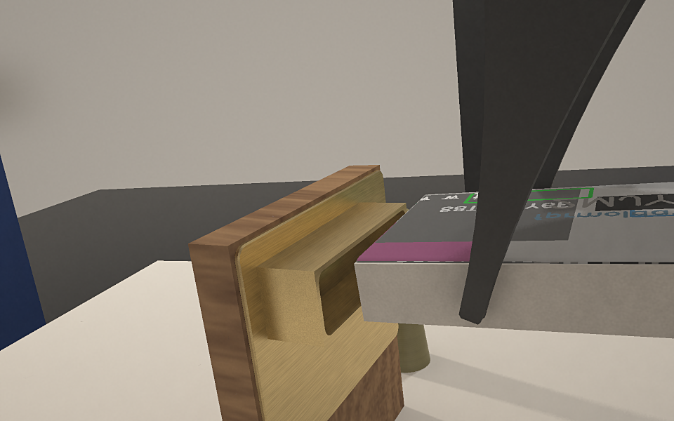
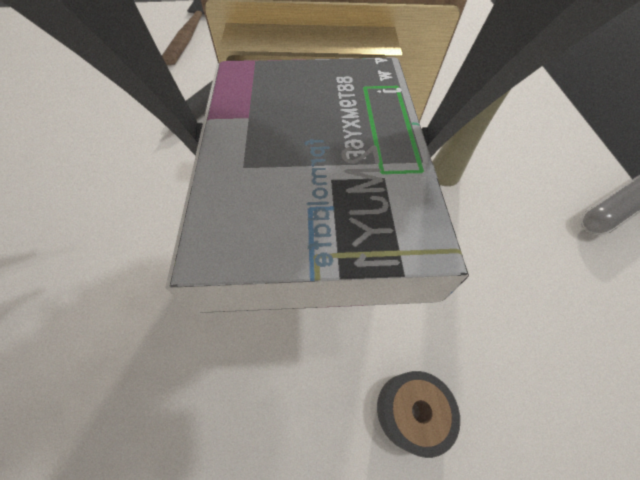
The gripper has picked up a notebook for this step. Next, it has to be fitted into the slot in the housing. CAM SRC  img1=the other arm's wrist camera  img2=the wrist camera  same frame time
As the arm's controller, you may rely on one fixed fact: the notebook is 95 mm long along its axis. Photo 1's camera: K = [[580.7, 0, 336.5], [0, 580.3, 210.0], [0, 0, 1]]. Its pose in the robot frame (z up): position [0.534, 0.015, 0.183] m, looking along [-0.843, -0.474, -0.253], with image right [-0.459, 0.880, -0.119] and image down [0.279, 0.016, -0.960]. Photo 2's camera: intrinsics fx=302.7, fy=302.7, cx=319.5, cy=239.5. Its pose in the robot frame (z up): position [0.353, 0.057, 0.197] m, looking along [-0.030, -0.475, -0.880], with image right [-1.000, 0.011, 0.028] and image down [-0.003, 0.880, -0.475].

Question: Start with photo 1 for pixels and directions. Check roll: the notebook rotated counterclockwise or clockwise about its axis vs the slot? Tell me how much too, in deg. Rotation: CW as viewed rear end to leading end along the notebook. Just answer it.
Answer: 1° counterclockwise

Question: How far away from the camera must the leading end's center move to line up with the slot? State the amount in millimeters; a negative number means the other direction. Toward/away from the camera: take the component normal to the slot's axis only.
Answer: +2.8

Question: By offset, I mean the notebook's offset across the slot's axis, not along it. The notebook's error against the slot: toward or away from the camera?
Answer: Toward

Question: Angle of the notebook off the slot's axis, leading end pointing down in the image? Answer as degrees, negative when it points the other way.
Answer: +3

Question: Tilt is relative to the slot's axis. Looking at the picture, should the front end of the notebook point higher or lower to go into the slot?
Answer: higher

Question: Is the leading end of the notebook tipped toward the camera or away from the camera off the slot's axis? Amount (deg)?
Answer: 1° toward

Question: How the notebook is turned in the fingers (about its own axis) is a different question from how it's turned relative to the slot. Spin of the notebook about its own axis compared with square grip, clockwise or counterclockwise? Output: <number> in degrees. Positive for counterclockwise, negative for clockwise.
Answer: +1
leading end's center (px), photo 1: (399, 249)
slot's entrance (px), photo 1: (370, 265)
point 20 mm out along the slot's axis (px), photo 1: (422, 268)
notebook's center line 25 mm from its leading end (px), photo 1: (469, 248)
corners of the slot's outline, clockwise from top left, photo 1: (317, 274), (404, 208), (409, 258), (326, 339)
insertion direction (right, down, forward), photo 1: [-0.88, -0.02, 0.47]
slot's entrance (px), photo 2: (311, 80)
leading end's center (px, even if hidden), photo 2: (310, 83)
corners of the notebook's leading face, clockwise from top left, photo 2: (216, 61), (400, 57), (390, 102), (229, 106)
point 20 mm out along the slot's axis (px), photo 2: (310, 109)
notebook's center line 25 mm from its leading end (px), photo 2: (312, 122)
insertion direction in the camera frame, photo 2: [-0.01, -0.88, 0.47]
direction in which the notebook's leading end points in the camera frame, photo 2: [-0.05, -0.86, 0.51]
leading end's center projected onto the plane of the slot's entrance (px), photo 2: (310, 66)
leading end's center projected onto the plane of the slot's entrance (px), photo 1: (368, 247)
